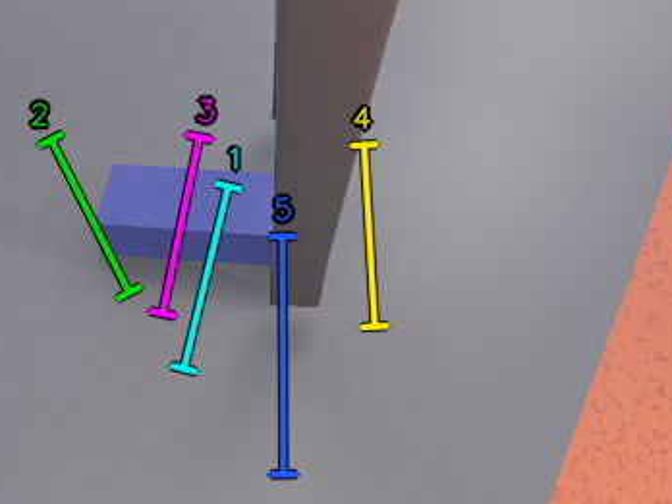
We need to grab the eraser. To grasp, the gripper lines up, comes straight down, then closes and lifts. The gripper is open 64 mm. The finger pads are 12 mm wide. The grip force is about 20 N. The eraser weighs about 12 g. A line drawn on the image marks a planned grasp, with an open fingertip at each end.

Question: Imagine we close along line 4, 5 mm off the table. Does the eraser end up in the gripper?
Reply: No.
